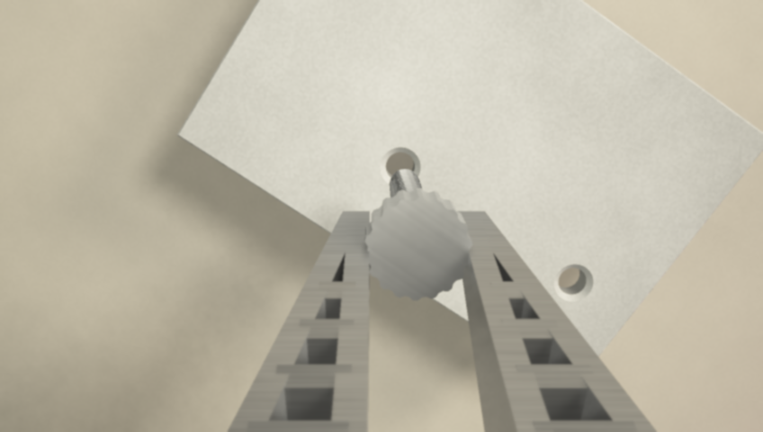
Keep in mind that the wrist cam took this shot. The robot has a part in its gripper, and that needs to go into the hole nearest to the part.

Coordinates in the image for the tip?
(404, 183)
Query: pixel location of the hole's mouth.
(400, 167)
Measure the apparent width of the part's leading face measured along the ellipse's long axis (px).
30
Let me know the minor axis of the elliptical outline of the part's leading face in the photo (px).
29
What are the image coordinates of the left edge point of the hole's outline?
(385, 167)
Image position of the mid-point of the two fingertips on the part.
(413, 223)
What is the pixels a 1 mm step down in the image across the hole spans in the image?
4.5
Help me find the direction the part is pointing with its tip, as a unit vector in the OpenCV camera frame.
[0.00, -0.26, 0.96]
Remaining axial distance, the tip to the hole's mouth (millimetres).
Unclear when looking along the axis: probably 7 to 23 mm. A side view would settle it.
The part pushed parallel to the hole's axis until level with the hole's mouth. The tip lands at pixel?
(400, 167)
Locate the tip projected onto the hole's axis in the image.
(404, 183)
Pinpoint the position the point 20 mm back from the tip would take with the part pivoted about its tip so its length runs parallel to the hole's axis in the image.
(409, 204)
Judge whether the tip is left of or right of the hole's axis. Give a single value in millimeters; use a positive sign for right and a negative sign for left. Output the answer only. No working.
0.0
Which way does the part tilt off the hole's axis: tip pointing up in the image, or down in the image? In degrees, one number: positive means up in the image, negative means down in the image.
2.6
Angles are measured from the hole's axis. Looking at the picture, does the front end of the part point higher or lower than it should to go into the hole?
higher
